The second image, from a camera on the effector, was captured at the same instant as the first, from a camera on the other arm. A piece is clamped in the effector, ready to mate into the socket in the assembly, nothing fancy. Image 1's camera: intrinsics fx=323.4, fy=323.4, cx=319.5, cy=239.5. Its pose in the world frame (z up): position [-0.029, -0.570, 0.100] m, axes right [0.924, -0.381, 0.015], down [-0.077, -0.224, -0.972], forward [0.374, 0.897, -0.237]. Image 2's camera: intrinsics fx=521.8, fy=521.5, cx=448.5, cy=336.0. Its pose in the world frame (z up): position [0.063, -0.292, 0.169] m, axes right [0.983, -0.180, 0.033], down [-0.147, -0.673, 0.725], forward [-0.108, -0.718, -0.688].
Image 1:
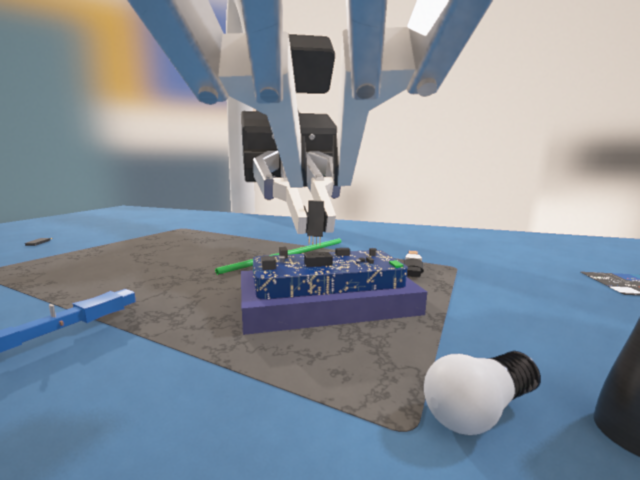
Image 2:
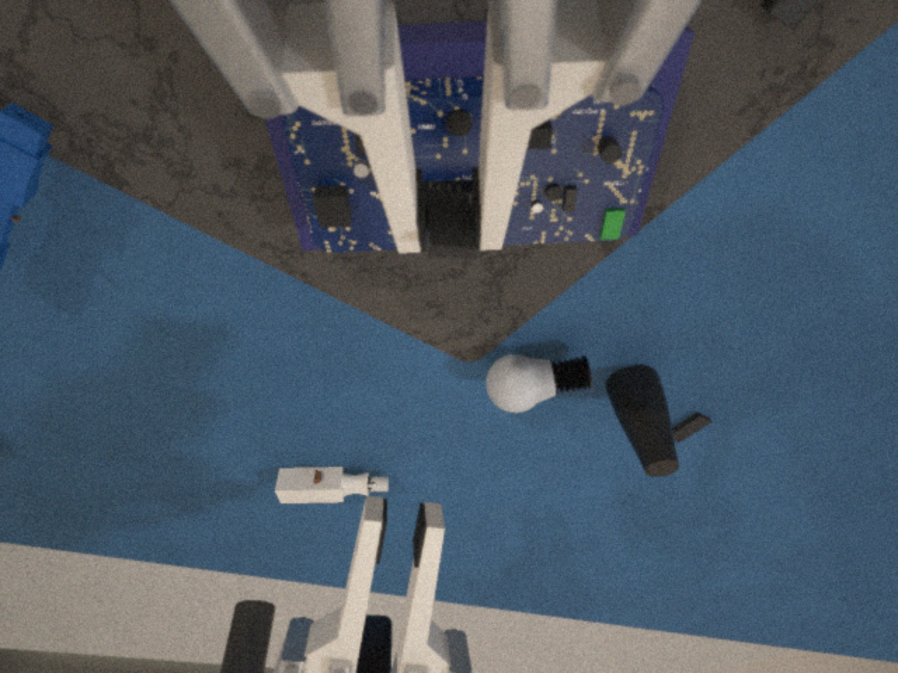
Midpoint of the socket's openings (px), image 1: (318, 254)
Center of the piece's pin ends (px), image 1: (314, 245)
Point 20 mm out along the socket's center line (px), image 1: (318, 225)
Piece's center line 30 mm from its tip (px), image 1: (316, 202)
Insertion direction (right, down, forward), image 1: [-0.01, 0.97, 0.24]
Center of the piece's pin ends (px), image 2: (444, 185)
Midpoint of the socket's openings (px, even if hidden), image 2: (446, 209)
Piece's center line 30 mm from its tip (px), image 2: (453, 250)
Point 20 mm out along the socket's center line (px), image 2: (448, 251)
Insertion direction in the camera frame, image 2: [-0.03, -0.73, 0.69]
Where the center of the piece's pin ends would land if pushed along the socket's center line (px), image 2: (444, 177)
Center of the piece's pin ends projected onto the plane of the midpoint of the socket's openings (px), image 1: (314, 250)
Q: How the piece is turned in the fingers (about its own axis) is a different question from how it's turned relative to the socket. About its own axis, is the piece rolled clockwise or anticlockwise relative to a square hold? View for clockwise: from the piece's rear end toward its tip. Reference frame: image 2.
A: Clockwise
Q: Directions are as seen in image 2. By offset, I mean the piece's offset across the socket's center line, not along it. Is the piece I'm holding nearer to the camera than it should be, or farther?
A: It's nearer than it should be.
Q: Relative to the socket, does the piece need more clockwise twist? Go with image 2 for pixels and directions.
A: No.
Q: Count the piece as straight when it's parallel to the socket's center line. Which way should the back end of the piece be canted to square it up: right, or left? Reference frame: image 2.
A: It should be canted left.
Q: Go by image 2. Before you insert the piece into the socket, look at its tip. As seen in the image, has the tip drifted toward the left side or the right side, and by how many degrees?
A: The left side, 2 degrees
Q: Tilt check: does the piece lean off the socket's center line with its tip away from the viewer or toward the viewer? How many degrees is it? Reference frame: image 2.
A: Away, 2°
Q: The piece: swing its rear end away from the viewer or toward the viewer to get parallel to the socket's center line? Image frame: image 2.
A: Away
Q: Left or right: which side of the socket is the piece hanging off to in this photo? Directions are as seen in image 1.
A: left
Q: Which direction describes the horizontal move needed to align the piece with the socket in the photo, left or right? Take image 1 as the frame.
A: Right
